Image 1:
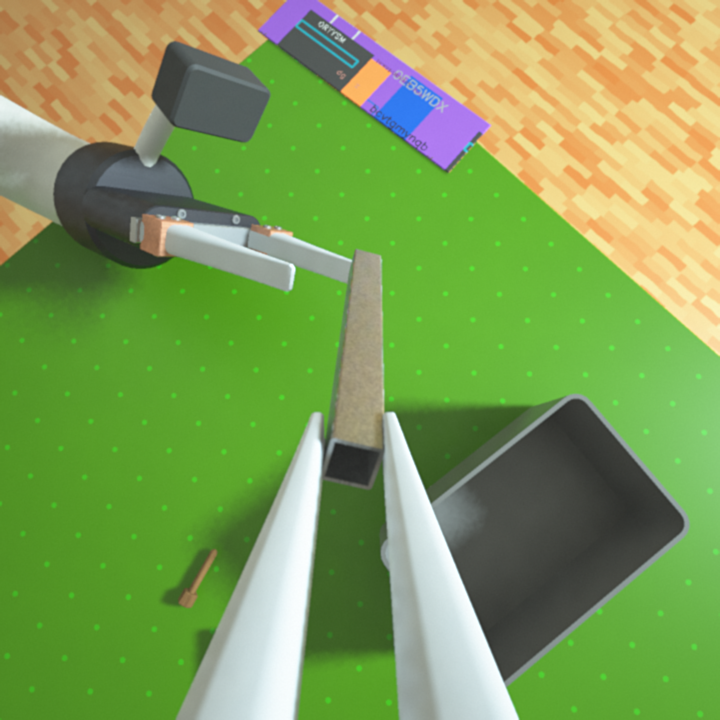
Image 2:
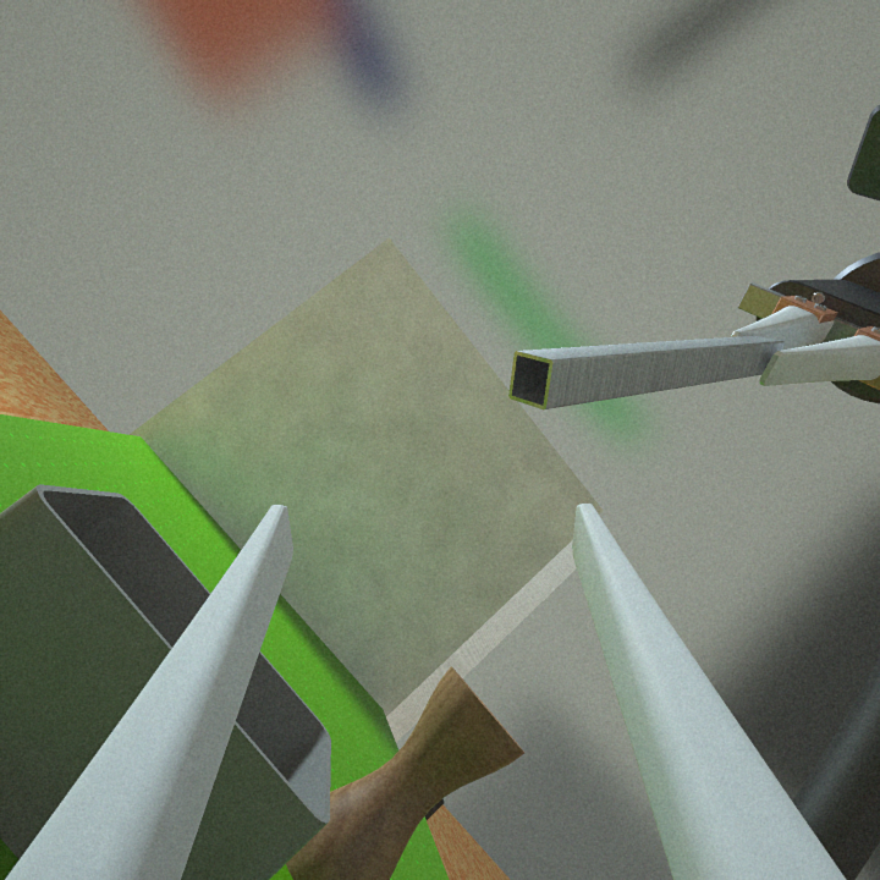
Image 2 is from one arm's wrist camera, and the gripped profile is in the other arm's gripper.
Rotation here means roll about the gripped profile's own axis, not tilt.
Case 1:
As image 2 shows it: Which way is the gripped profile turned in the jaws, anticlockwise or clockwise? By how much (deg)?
anticlockwise, 15°

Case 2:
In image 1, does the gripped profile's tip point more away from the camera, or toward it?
away

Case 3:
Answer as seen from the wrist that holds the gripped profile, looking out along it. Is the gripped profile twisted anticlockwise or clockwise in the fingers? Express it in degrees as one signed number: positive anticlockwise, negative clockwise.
-15
